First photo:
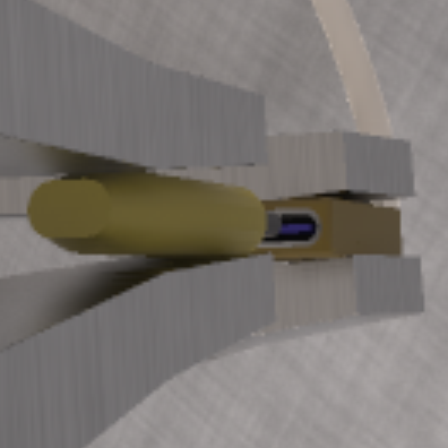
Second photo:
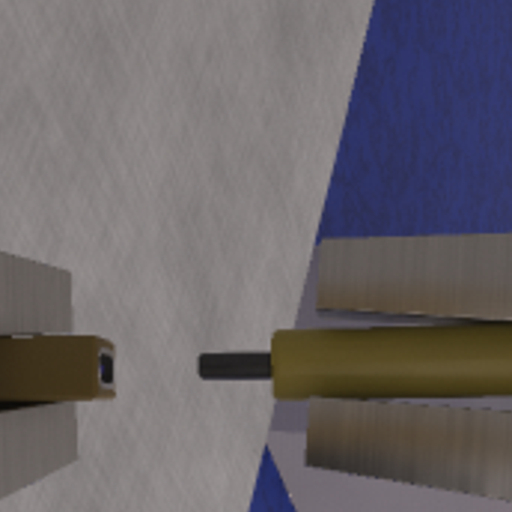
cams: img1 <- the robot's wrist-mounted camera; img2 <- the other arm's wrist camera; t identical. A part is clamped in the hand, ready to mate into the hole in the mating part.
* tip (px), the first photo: (243, 225)
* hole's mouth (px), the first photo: (278, 228)
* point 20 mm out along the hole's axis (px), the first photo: (198, 220)
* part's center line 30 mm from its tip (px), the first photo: (102, 211)
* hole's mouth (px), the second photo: (106, 368)
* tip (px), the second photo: (201, 367)
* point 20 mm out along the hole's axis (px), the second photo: (310, 364)
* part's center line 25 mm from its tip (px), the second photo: (463, 361)
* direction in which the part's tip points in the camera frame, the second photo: [-0.99, 0.02, 0.14]
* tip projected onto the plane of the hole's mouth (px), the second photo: (106, 369)
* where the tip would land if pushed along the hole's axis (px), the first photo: (278, 228)

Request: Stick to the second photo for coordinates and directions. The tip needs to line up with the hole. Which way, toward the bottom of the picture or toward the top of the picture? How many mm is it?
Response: up, 0.1 mm

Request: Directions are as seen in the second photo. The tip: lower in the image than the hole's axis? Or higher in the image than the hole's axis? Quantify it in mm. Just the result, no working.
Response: lower, 0.1 mm

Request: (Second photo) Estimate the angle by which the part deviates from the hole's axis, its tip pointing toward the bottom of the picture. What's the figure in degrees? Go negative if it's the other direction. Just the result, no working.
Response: 0

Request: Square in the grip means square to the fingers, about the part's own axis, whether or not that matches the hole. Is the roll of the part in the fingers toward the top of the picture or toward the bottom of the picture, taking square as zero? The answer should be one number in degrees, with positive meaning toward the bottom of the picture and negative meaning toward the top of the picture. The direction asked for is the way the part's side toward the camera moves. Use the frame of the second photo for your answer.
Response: 0

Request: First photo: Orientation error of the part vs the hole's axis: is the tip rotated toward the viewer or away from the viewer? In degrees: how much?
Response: 0°
